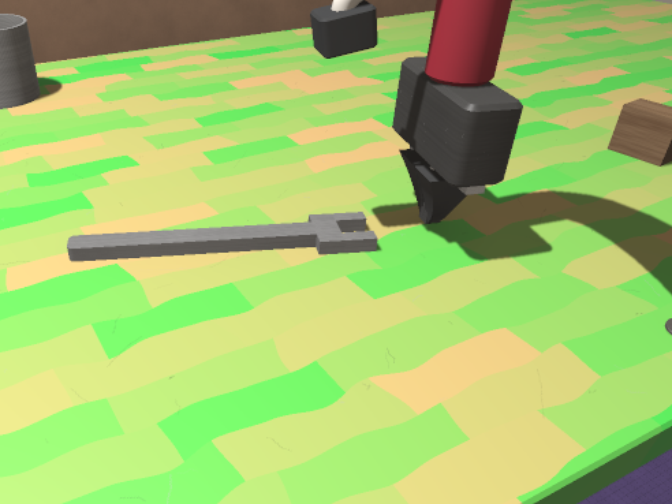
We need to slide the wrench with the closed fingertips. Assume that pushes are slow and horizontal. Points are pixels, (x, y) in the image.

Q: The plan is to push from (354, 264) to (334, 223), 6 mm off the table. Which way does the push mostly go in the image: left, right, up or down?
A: up

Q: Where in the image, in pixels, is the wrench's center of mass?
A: (236, 238)

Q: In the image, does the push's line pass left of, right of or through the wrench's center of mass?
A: Right of it

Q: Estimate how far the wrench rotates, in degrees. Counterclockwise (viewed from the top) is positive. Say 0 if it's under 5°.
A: 18
